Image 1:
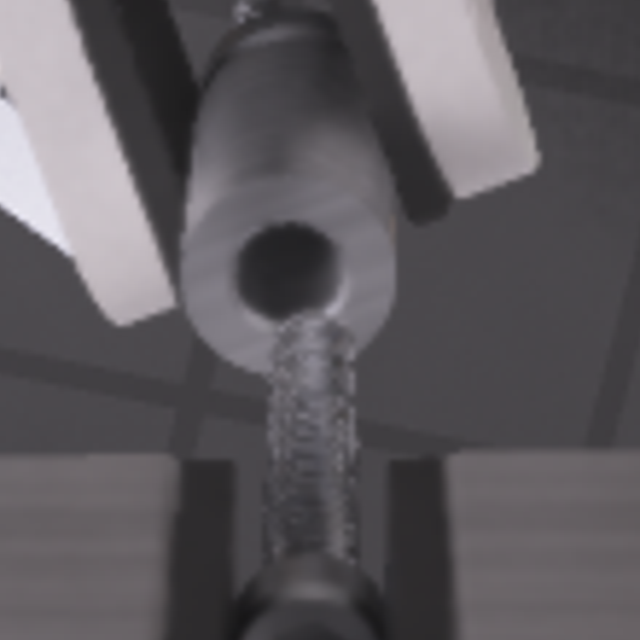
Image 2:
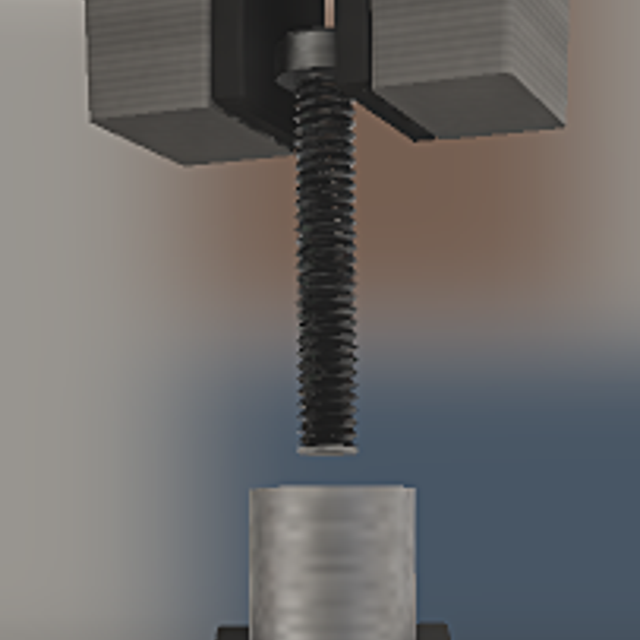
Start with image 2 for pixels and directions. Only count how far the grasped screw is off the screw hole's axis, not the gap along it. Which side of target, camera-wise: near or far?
Far.
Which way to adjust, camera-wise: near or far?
Near.
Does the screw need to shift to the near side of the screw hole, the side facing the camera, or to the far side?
near
